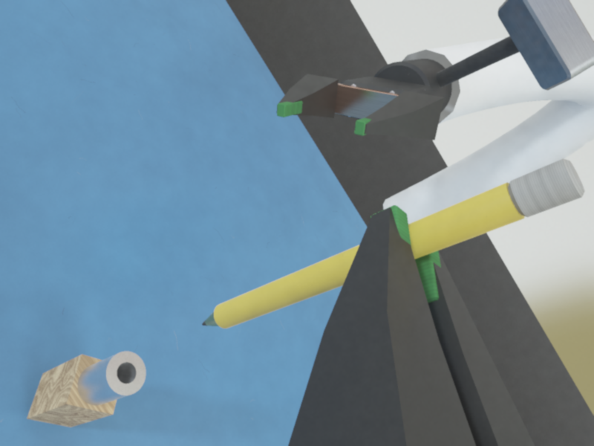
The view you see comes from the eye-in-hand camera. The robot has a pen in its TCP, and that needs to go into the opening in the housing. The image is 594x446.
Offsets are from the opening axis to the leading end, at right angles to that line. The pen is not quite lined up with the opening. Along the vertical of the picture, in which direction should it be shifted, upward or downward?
Downward
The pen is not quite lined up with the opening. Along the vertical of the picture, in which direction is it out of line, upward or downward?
Upward
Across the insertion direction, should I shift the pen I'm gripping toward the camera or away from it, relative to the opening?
I should shift it away from the camera.
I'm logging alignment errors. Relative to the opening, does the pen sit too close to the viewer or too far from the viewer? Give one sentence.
It sits too close to the viewer.
